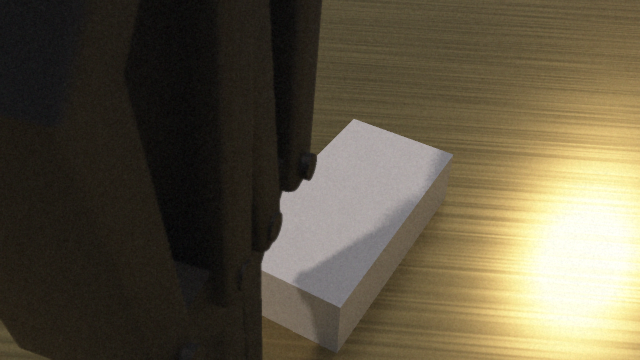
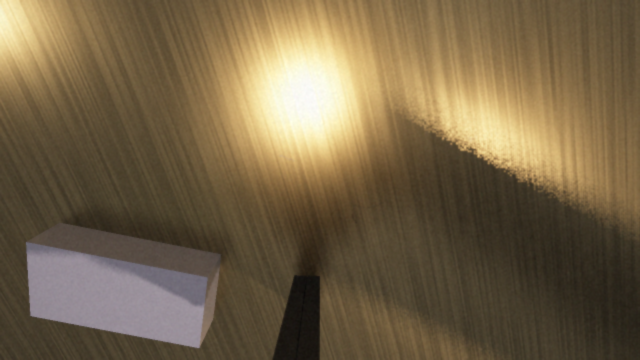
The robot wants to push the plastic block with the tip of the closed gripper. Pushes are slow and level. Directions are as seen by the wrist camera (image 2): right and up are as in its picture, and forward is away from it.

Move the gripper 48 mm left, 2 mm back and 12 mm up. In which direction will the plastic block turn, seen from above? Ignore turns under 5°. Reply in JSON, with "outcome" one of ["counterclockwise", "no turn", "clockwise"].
{"outcome": "counterclockwise"}
